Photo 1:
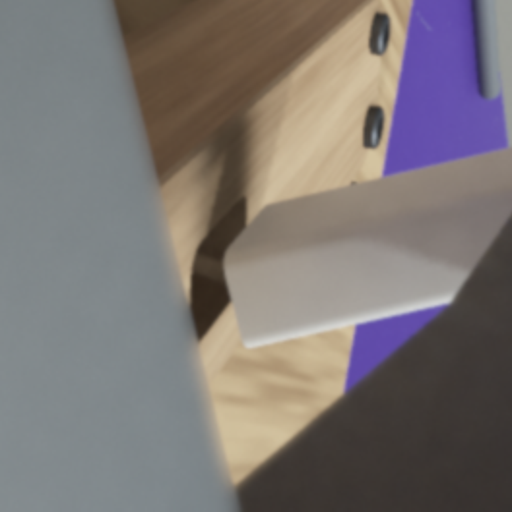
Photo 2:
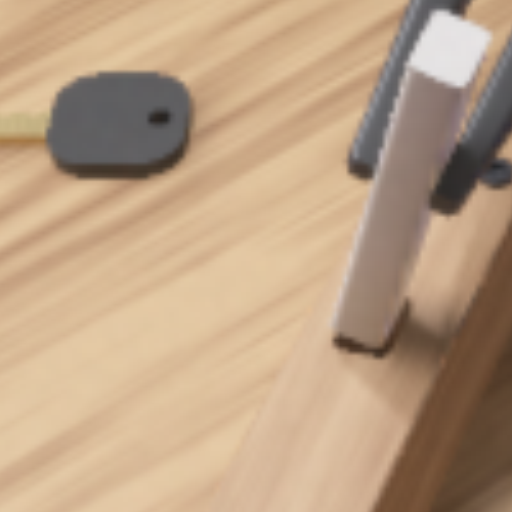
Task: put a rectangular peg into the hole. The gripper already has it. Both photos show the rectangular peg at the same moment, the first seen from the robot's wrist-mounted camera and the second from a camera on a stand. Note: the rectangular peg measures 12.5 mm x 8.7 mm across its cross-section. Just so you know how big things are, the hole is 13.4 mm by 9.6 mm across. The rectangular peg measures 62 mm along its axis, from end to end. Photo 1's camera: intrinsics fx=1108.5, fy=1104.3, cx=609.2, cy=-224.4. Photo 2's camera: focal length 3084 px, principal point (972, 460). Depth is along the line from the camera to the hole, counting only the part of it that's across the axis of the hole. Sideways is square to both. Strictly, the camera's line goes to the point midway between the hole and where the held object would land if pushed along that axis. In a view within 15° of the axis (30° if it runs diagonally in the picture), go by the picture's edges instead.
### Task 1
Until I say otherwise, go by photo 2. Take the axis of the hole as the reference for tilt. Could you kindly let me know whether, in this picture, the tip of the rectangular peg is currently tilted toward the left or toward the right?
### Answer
The tip is tilted toward the left.
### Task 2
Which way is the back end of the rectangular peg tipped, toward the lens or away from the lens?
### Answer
Toward the lens
